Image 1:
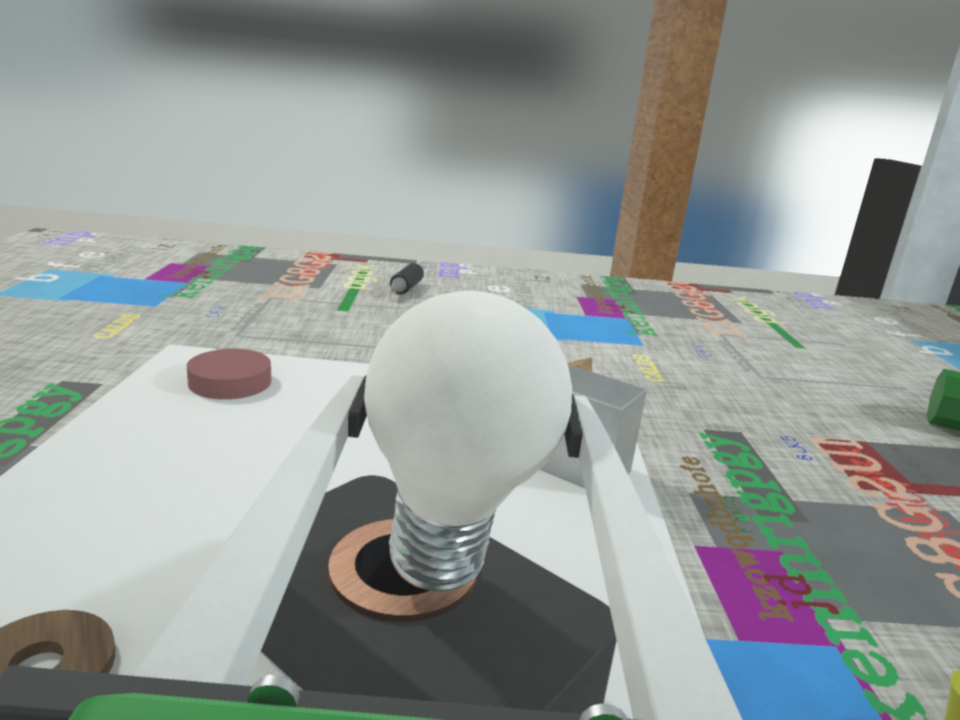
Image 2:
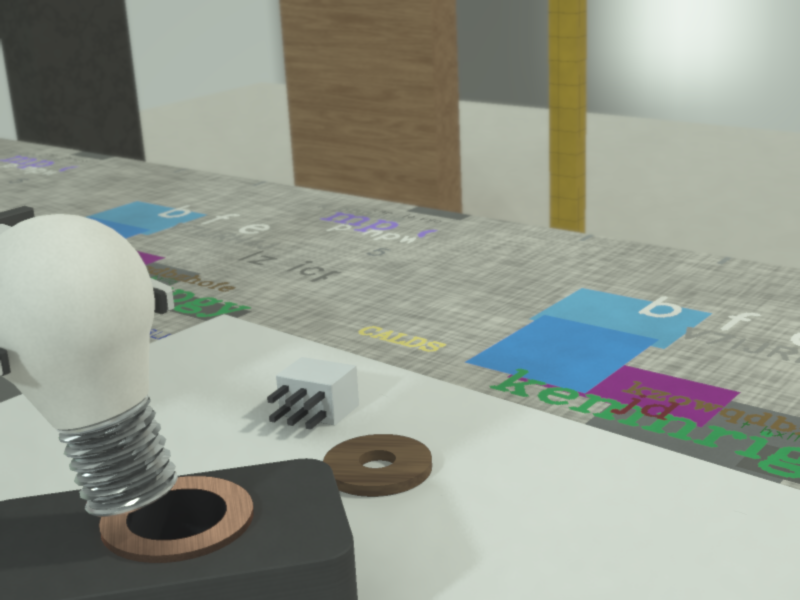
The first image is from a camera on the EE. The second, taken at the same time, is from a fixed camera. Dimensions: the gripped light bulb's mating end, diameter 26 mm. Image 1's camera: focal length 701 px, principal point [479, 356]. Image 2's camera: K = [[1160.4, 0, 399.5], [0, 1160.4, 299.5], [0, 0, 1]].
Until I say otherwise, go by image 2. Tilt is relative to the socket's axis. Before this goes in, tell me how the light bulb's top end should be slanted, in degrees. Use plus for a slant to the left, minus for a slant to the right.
-11°
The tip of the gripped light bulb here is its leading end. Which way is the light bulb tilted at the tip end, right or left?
Right
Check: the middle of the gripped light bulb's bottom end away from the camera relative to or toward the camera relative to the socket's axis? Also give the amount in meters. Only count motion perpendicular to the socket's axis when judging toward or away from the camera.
toward, 0.0006 m
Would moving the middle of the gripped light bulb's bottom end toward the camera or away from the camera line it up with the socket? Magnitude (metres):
away, 0.0006 m
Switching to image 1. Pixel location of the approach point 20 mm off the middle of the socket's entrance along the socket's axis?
[407, 501]
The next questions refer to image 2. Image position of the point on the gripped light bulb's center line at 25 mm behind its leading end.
[101, 410]
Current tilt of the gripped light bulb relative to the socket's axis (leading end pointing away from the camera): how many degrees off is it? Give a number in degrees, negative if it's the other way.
-8
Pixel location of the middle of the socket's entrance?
[176, 513]
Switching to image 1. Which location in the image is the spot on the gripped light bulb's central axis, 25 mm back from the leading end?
[449, 487]
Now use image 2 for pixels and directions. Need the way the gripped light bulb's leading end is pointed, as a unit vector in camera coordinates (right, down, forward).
[0.27, 0.93, 0.26]
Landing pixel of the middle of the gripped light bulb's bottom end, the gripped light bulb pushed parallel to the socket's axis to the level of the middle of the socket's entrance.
[137, 521]
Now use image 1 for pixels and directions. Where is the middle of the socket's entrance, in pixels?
[403, 562]
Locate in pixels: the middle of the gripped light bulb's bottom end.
[436, 553]
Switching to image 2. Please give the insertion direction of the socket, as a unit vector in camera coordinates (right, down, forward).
[0.05, 0.94, 0.35]
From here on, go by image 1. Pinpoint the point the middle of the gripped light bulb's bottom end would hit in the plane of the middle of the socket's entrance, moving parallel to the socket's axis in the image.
[434, 578]
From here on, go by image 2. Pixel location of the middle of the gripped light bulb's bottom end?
[133, 494]
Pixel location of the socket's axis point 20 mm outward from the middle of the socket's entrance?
[168, 447]
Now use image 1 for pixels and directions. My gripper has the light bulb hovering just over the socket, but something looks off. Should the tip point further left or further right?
Further right.
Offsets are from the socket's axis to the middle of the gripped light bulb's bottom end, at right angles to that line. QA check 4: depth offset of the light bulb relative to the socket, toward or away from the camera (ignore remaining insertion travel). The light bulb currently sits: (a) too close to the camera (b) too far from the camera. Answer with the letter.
a
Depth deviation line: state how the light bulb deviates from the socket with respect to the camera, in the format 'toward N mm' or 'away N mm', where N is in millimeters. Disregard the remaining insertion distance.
toward 6.1 mm
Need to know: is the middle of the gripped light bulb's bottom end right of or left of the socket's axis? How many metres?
right, 0.0087 m
